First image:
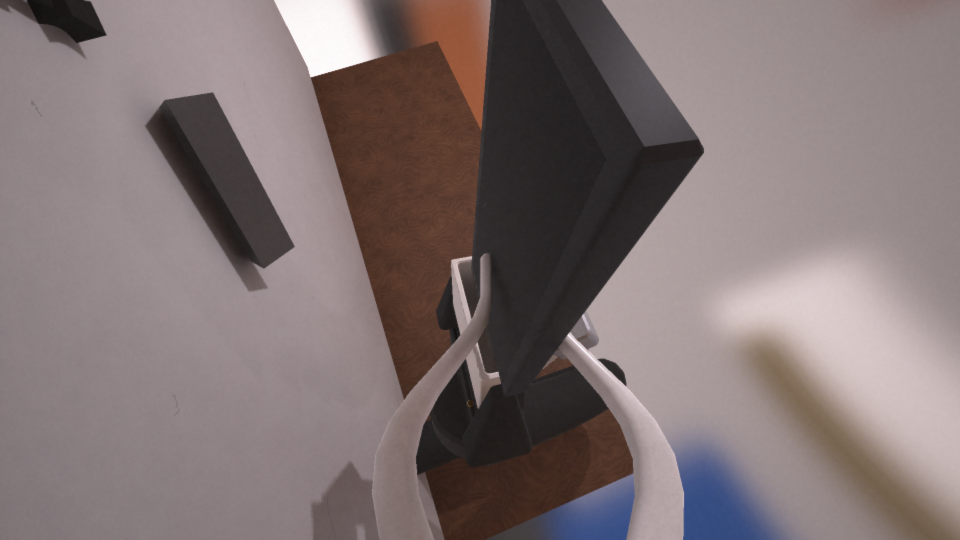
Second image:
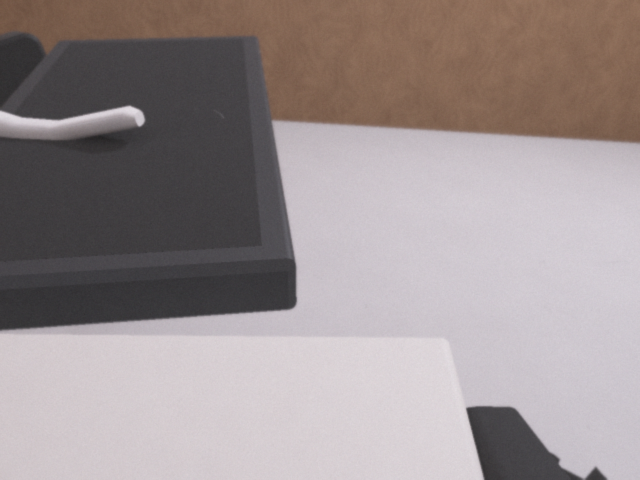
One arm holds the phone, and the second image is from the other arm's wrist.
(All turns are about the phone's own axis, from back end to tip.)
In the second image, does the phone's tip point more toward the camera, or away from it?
Toward

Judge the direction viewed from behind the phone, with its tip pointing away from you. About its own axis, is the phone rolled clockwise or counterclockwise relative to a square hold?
Counterclockwise

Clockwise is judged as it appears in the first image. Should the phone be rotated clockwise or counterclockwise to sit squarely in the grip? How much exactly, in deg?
13 degrees clockwise
